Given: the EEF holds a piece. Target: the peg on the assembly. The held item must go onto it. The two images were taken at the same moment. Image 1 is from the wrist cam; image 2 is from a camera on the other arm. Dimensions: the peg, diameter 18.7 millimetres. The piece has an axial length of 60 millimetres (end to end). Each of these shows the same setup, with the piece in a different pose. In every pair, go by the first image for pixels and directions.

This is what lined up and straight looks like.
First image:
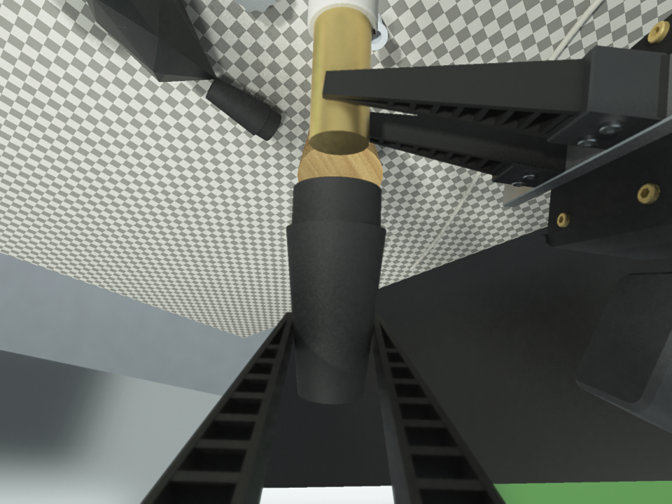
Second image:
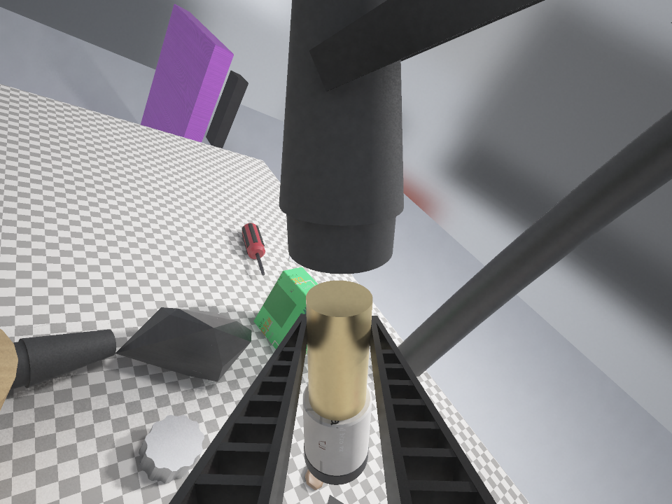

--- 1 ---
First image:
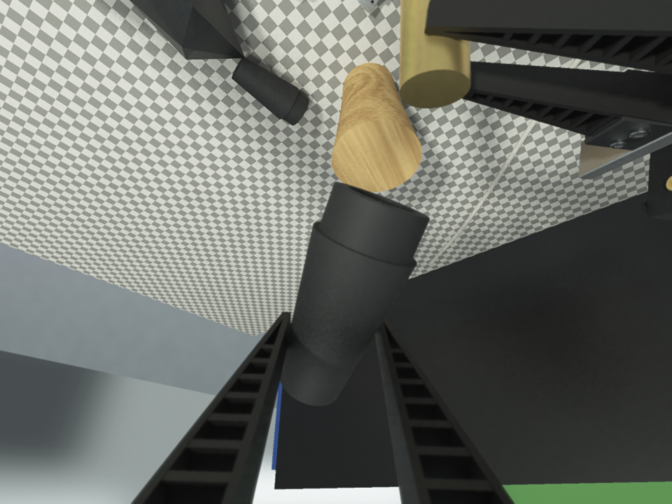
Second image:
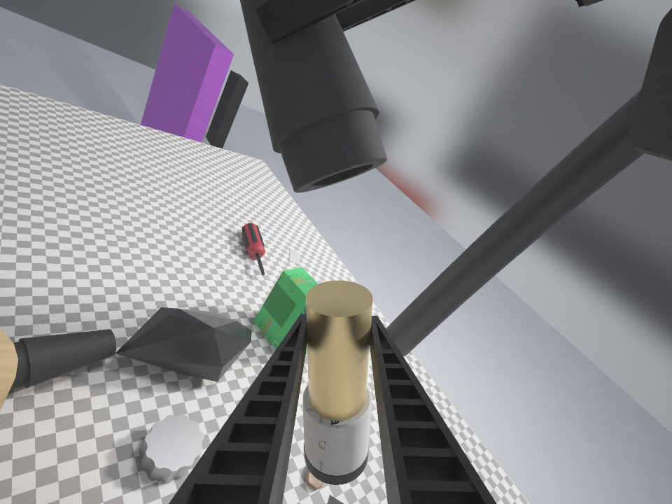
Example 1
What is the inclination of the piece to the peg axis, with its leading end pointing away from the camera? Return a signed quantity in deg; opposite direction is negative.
-17
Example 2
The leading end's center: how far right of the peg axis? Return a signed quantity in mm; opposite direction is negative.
-13.3
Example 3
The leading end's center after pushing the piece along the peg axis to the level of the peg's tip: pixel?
(384, 90)
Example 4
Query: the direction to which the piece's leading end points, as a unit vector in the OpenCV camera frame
[0.34, -0.91, -0.25]

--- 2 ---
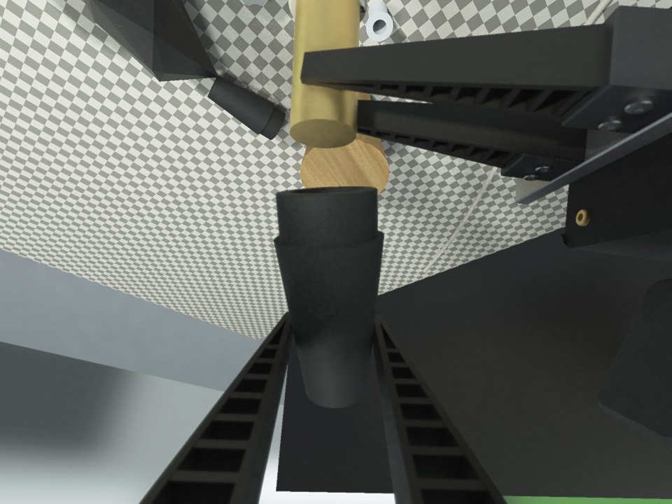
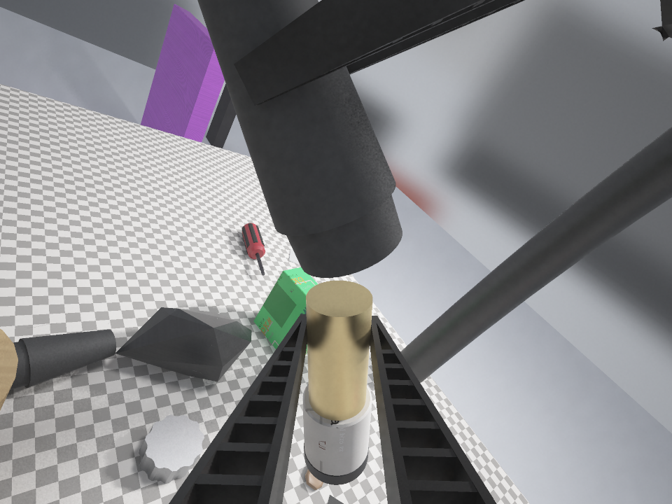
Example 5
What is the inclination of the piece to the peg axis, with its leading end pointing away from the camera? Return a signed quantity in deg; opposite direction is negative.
-20
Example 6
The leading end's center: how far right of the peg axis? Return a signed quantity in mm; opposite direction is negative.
+1.5
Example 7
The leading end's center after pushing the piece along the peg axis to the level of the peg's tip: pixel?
(328, 130)
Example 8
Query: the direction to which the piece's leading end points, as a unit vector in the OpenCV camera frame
[-0.04, -0.97, -0.25]

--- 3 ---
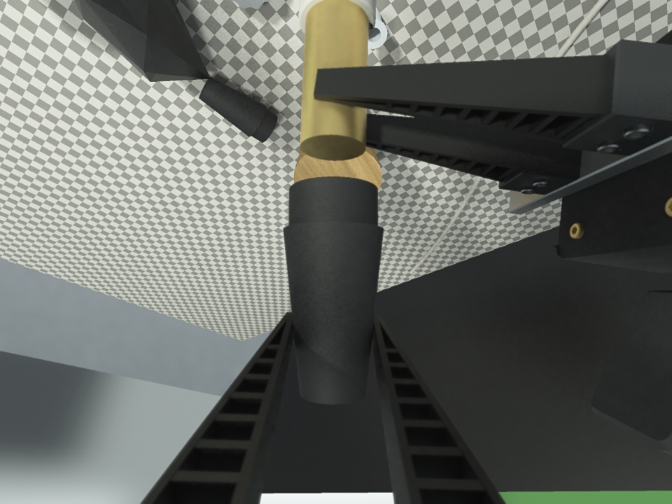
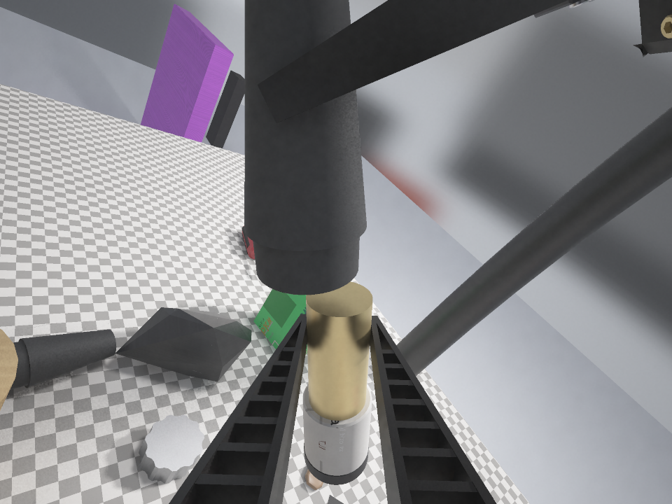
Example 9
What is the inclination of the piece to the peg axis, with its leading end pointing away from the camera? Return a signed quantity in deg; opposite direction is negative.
-1
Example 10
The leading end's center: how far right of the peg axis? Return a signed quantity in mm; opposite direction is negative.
+0.6
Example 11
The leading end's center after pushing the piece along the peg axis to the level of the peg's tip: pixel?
(334, 159)
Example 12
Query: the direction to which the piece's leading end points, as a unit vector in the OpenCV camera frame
[0.00, -1.00, 0.09]

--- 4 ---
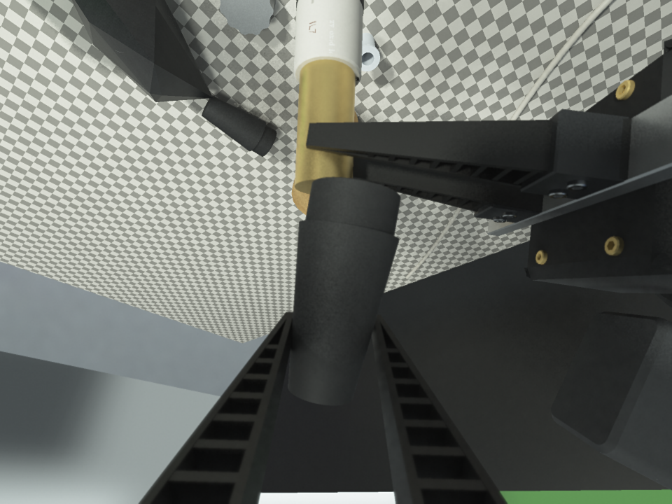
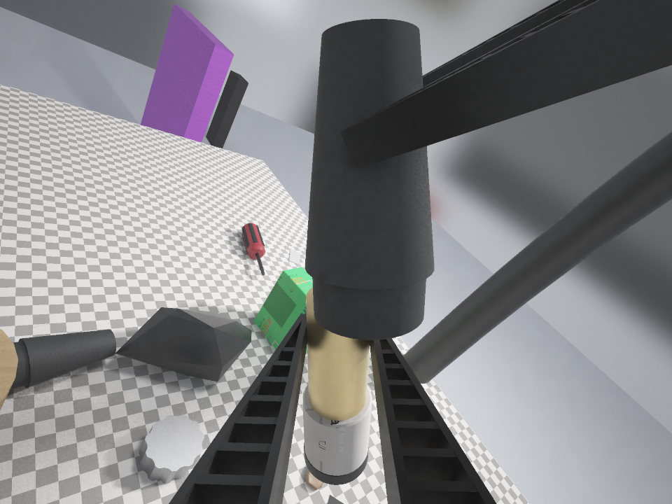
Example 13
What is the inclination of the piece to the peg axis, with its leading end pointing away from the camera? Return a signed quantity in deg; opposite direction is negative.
-2
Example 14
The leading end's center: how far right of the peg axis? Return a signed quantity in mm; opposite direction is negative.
+10.2
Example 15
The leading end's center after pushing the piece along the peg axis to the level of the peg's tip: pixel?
(356, 182)
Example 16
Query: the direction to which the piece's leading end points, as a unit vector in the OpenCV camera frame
[0.18, -0.98, 0.06]
